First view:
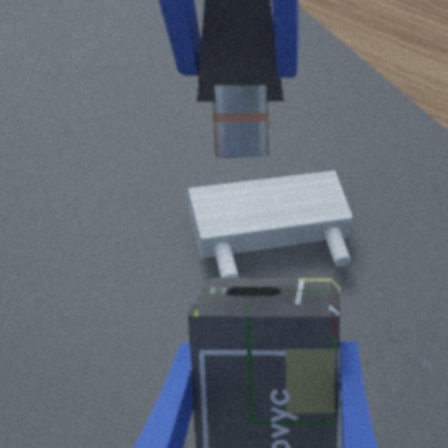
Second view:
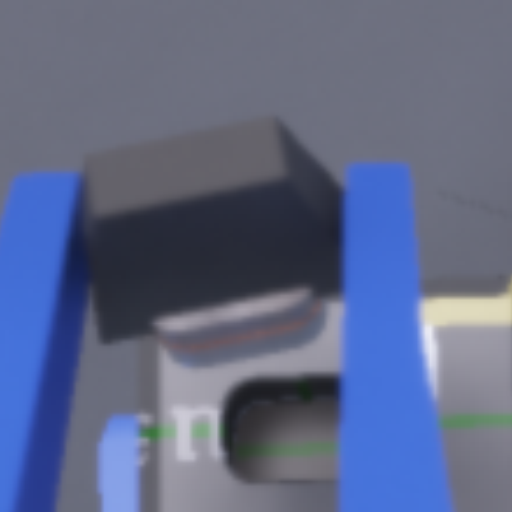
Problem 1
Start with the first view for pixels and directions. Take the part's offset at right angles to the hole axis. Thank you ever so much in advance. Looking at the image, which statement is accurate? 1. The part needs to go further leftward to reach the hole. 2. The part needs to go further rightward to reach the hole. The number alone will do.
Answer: 2

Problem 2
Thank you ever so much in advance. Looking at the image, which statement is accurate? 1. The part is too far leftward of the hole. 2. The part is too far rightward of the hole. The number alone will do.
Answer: 1

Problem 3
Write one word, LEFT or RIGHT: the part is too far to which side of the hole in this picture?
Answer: LEFT

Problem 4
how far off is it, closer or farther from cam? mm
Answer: farther, 3.9 mm

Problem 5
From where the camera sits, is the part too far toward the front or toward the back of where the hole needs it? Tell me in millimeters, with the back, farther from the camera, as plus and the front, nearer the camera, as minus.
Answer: +3.9 mm

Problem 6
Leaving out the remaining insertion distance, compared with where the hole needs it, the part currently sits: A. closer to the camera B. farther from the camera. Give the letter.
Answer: B
